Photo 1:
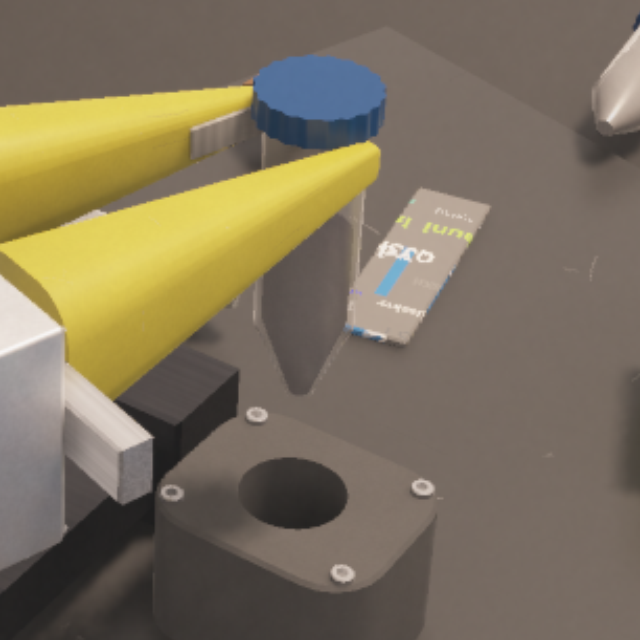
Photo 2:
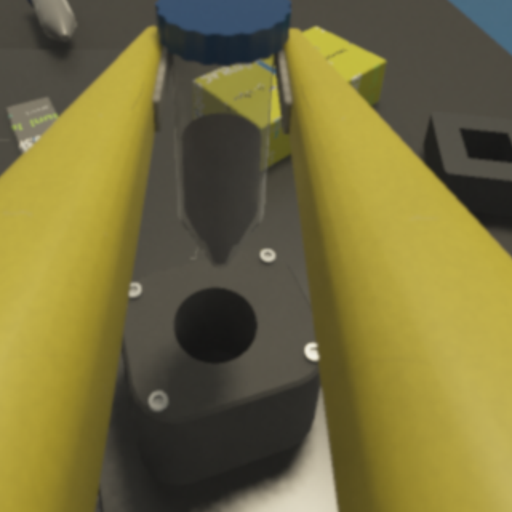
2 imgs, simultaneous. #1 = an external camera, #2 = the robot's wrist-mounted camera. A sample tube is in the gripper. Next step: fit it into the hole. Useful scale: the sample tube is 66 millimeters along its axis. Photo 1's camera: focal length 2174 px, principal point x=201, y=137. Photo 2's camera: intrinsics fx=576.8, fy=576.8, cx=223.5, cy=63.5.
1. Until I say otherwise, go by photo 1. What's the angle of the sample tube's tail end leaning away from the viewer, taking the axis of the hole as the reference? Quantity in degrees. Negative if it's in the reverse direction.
0
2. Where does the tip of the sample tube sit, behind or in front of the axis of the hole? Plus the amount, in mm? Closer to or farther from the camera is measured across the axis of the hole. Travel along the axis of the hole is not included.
1.4 mm in front
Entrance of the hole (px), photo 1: x=292, y=492
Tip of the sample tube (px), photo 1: x=298, y=392
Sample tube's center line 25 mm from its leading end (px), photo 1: x=306, y=283
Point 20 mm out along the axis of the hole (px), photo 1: x=298, y=411
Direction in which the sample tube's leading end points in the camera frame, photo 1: [-0.03, 0.86, 0.51]
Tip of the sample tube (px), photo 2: x=220, y=260
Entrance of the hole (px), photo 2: x=215, y=323
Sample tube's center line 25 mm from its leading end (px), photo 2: x=221, y=180
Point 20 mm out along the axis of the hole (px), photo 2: x=215, y=271
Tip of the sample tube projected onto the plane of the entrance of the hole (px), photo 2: x=219, y=327
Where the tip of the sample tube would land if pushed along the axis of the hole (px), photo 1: x=291, y=497
